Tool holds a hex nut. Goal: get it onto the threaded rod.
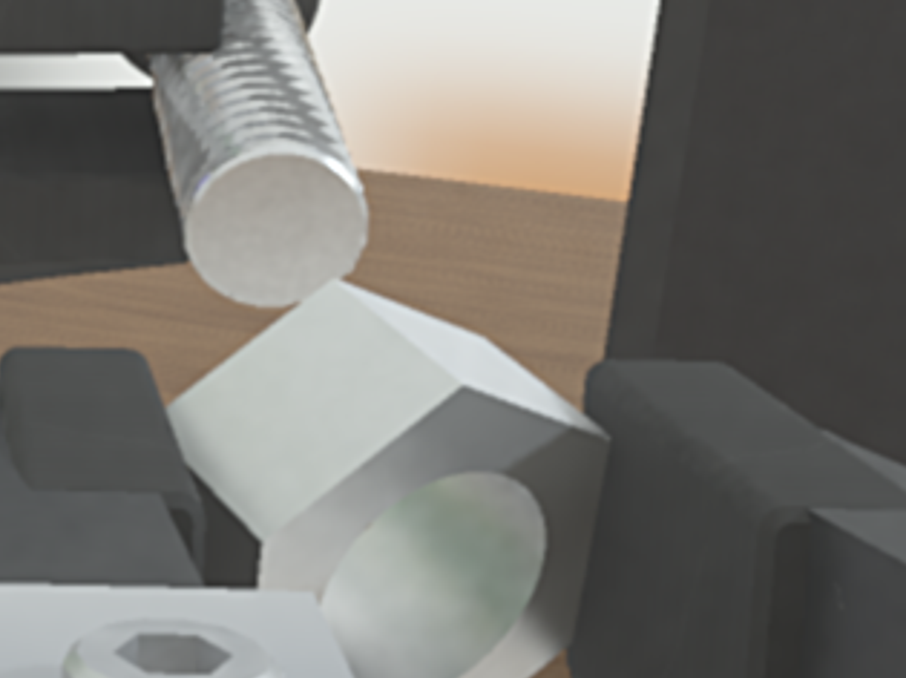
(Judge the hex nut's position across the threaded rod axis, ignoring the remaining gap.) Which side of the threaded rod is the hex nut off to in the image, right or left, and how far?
Left, 2 mm

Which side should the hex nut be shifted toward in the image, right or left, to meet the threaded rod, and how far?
Right, 2 mm

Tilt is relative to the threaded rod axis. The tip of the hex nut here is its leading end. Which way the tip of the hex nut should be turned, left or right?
It should be turned to the right.

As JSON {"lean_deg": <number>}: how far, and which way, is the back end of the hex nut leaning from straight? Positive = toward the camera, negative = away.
{"lean_deg": -8.1}

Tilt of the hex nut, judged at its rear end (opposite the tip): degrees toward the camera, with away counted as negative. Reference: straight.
-8.1°

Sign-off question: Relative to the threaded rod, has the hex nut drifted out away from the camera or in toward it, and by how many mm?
In toward the camera, 4 mm

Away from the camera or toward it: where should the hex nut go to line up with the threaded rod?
Away from it
